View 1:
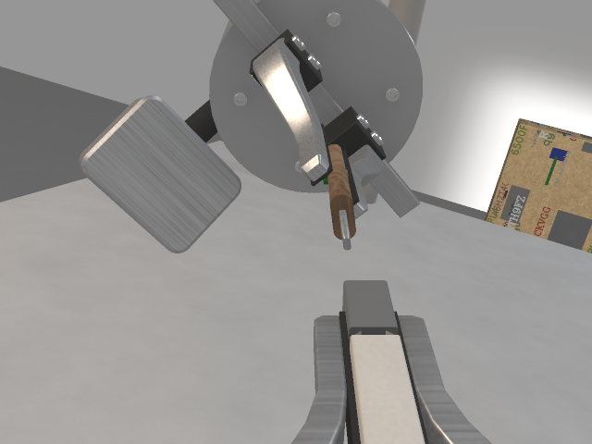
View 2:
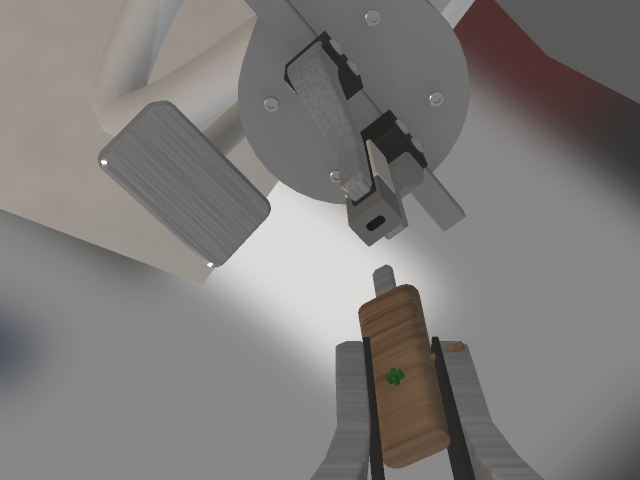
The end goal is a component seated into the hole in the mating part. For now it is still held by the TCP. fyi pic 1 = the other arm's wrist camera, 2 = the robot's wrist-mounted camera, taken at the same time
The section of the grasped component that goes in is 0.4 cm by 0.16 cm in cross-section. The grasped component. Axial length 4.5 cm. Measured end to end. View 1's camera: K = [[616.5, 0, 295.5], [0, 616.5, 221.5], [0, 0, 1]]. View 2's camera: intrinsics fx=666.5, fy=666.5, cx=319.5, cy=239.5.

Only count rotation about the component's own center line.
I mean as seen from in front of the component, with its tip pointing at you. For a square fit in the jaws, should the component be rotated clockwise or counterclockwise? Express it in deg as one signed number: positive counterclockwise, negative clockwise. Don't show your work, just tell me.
32

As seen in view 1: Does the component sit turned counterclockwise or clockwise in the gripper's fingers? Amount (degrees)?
32° clockwise
